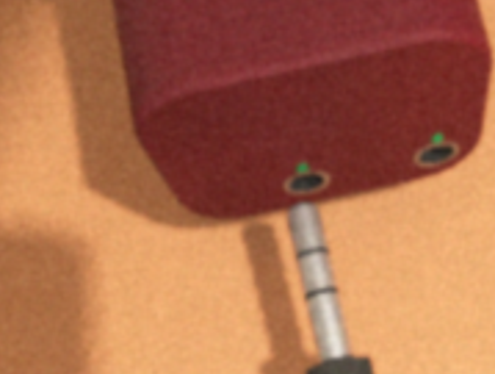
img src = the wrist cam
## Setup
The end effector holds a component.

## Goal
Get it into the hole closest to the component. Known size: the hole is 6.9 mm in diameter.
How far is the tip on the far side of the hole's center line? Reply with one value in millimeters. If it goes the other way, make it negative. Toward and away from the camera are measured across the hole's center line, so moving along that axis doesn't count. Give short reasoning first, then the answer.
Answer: Tip at (301, 207), hole at (306, 182)
Gap along the axis ≈ 5.2 mm
Pushed straight in, it lands at (295, 181)
Its miss has a component of 3.5 px towards the camera
Scale that way ≈ 2.48 px/mm
Offset = 3.5 / 2.48 = 1.4 mm
Answer: -1.4

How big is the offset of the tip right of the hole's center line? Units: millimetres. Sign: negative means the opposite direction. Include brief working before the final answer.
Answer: Tip at (301, 207), hole at (306, 182)
Gap along the axis ≈ 5.2 mm
Pushed straight in, it lands at (295, 181)
Its miss has a component of 10.5 px left
Scale that way ≈ 5.41 px/mm
Offset = 10.5 / 5.41 = 1.9 mm
Answer: -1.9

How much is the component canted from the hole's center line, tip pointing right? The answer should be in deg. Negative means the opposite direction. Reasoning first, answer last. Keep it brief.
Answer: Tip at (301, 207)
30 mm back along its center line: (337, 365)
If it were straight, that would be at (333, 363)
The difference has a component of 3.6 px right
At about 5.66 px/mm, that's 3.6 / 5.66 = 0.6 mm
Its back end leans asin(0.6 / 30) = 1° that way, so its tip points left
Answer: -1

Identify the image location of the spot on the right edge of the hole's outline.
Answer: (324, 179)

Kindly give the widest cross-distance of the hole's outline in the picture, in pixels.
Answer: 37

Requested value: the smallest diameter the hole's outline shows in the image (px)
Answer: 17

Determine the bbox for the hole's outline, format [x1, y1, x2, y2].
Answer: [288, 173, 325, 191]
